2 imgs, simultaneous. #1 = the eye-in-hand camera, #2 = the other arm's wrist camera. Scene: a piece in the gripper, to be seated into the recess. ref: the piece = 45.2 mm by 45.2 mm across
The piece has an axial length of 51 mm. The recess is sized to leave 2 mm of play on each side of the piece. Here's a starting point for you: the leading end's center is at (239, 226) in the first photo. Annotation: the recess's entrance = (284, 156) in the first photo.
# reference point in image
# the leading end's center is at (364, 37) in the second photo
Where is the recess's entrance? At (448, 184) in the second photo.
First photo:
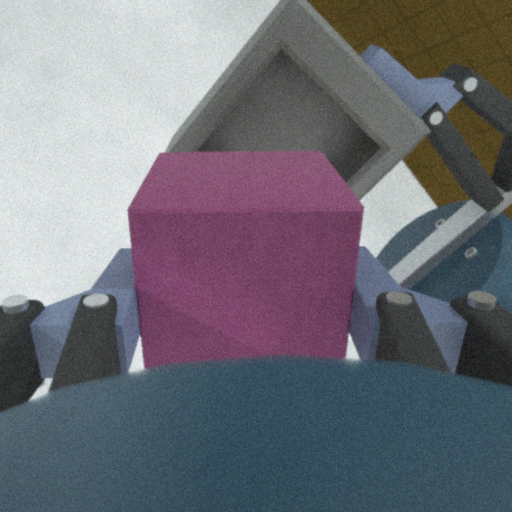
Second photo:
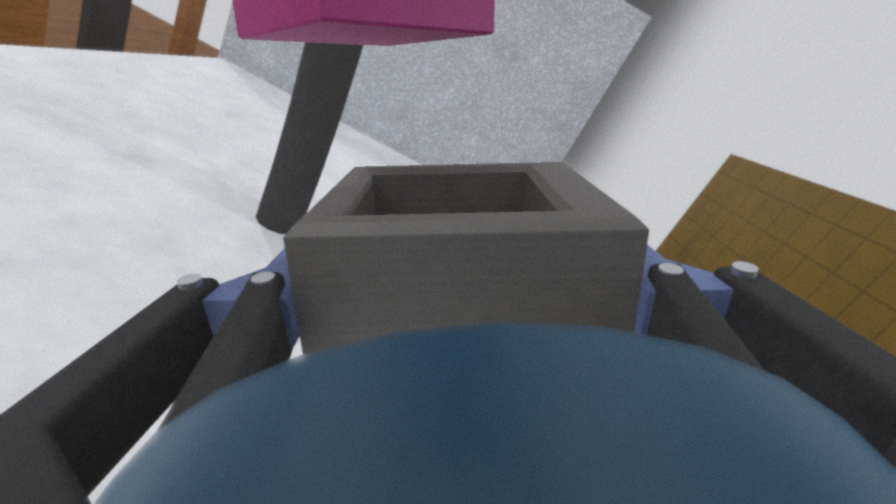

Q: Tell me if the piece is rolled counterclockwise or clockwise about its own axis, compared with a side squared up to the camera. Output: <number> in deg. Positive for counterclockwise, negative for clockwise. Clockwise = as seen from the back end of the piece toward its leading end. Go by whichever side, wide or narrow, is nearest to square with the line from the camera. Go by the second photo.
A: 32

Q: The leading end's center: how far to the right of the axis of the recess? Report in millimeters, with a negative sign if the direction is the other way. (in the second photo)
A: -19.6

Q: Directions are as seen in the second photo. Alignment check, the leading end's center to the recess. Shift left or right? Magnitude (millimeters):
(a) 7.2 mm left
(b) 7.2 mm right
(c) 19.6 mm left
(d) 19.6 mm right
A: d
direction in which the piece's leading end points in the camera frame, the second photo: [0.01, 0.93, 0.36]
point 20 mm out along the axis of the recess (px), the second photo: (447, 106)
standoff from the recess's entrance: 36.5 mm
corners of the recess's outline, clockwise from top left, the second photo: (371, 169), (525, 165), (563, 208), (335, 213)
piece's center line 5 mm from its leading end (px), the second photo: (362, 14)
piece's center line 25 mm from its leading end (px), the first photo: (241, 261)
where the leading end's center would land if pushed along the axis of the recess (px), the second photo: (376, 182)
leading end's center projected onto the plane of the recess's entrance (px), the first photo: (237, 190)
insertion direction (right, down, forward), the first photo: [0.01, -0.46, 0.89]
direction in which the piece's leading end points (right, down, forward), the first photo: [0.01, -0.45, 0.89]
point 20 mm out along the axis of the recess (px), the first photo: (290, 171)

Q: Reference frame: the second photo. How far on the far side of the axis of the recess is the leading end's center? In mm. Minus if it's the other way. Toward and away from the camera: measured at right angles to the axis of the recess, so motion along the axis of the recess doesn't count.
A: 6.0

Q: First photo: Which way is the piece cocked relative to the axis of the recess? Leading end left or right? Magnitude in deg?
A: 0 degrees
